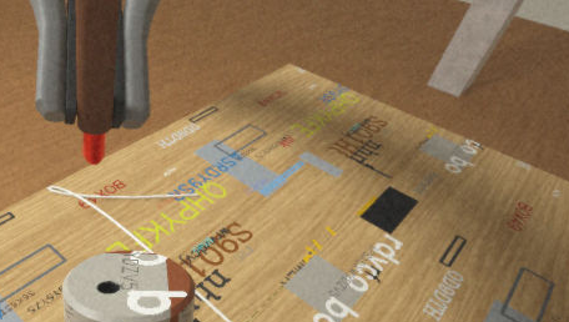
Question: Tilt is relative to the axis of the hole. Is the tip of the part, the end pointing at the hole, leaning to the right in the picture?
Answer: No
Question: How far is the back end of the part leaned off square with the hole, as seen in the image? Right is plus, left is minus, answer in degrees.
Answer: 2°
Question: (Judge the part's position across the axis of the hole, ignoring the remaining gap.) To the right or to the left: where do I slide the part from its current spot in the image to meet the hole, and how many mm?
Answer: To the right, 2.5 mm
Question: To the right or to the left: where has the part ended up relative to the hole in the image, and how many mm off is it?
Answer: To the left, 2.5 mm
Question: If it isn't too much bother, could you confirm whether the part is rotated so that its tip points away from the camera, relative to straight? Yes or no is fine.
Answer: Yes
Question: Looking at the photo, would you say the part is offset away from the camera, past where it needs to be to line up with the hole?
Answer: Yes
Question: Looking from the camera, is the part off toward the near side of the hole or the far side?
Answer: Far side
